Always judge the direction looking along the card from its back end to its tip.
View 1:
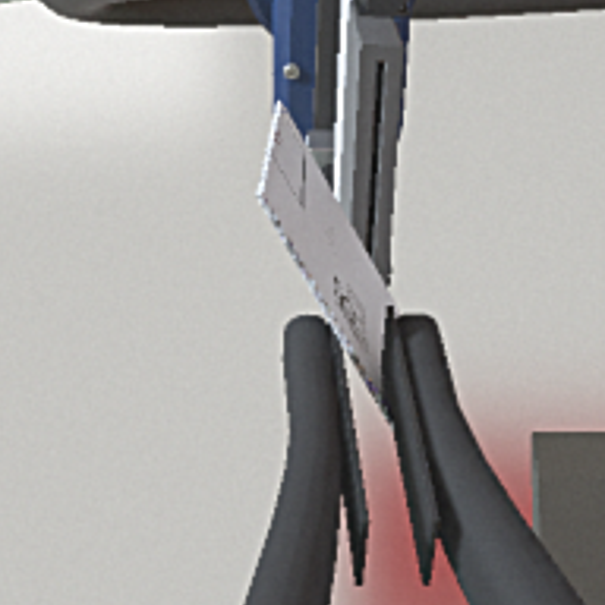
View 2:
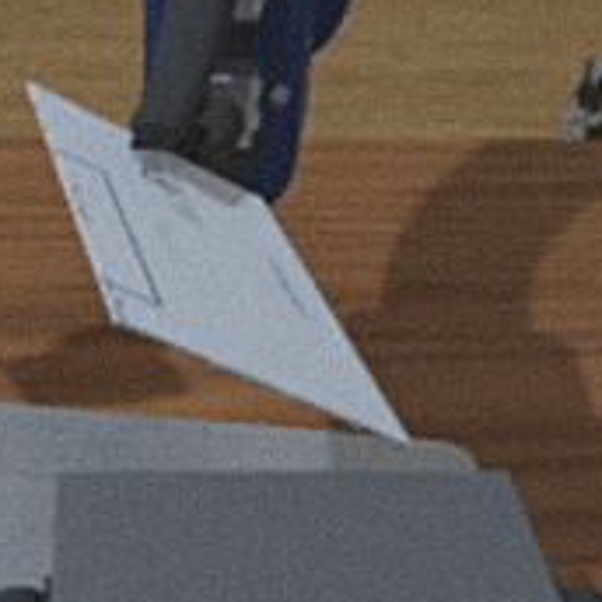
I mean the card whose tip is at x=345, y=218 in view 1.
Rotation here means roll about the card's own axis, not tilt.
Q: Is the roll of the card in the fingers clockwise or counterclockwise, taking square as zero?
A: counterclockwise
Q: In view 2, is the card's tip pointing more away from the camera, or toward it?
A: toward
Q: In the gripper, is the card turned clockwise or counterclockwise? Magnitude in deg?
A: counterclockwise, 30 deg
